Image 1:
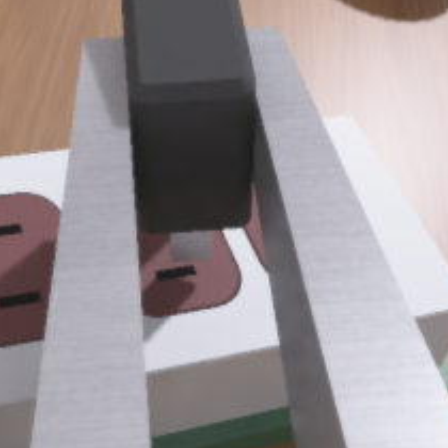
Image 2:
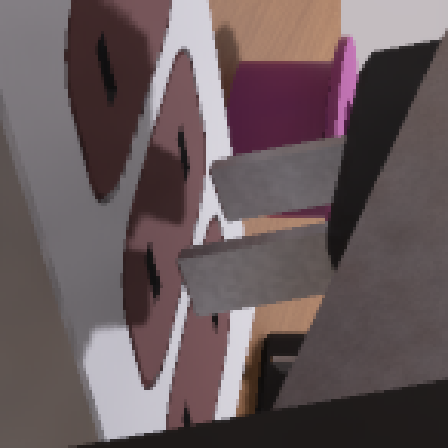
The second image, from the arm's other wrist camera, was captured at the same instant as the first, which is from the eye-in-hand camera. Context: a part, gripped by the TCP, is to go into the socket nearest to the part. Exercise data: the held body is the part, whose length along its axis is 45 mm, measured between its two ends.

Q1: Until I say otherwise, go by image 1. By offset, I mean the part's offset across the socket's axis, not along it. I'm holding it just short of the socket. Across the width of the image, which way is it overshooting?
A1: To the right.

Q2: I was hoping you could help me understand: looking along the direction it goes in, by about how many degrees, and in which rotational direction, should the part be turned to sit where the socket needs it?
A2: 16° counterclockwise

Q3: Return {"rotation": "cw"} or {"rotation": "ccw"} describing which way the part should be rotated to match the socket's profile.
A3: {"rotation": "ccw"}

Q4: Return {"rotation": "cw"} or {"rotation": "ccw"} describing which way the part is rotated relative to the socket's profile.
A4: {"rotation": "cw"}

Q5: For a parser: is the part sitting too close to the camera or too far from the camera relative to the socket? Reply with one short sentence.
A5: It is too far from the camera.

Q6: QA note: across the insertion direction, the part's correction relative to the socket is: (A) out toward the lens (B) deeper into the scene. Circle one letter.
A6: A

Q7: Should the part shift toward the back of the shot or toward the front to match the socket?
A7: Toward the front

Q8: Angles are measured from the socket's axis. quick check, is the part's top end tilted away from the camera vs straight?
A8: no

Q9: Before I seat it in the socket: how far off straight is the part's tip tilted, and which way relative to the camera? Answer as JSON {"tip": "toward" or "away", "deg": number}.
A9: {"tip": "away", "deg": 5}

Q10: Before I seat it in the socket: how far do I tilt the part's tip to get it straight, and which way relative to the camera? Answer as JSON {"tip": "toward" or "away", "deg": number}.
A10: {"tip": "toward", "deg": 5}

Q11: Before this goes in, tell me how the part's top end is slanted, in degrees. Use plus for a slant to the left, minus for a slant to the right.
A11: +12°

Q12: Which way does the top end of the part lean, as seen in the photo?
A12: Left
